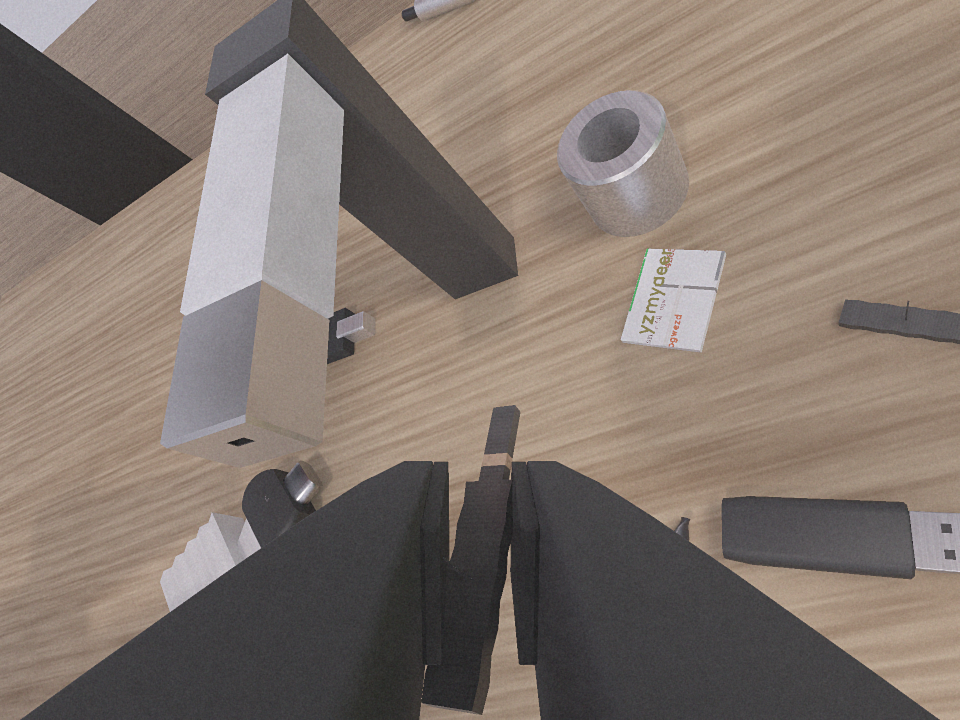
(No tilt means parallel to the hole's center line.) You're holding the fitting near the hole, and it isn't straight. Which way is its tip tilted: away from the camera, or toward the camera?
away
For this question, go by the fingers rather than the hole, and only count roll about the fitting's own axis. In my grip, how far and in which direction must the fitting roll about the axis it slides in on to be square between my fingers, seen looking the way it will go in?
28.7° clockwise
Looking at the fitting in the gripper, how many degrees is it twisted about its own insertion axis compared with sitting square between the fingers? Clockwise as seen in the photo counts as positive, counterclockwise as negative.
-28.7°
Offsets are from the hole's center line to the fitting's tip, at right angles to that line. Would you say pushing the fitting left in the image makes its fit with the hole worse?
No
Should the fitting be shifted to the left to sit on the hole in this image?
Yes
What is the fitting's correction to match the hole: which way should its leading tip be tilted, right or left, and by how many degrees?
Left, 15.5 degrees
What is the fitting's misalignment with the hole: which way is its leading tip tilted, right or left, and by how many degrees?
Right, 15.5 degrees
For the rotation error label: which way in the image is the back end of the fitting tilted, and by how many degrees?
Left, 15.5°
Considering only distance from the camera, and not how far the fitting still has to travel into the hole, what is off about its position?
It is too close to the camera
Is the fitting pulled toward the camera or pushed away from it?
pulled
